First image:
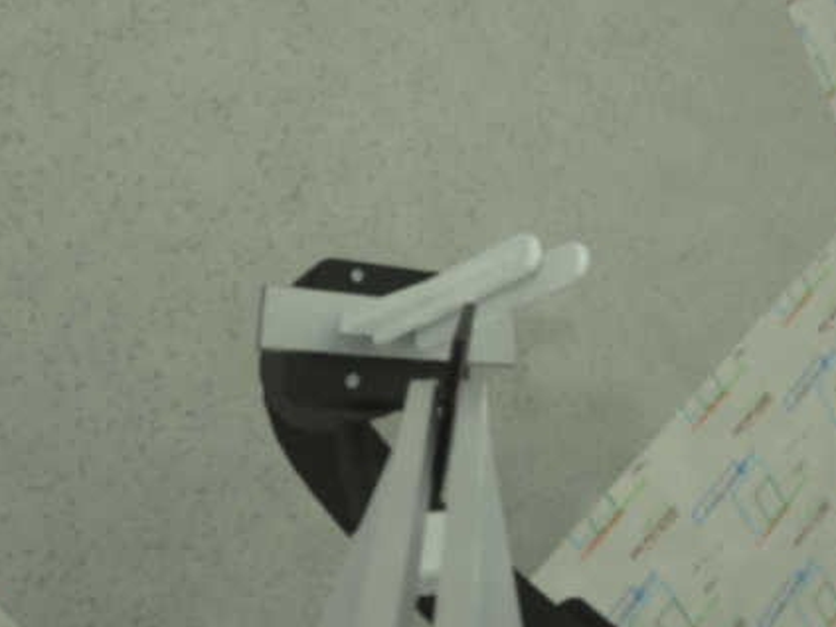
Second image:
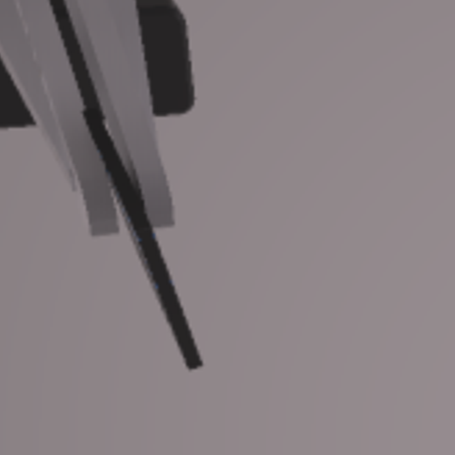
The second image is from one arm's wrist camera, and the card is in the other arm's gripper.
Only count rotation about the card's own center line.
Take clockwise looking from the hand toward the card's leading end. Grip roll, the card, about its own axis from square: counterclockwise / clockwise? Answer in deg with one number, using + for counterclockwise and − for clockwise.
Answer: -9
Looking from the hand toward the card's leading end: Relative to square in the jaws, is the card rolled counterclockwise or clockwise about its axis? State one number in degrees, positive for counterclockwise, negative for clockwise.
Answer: -9
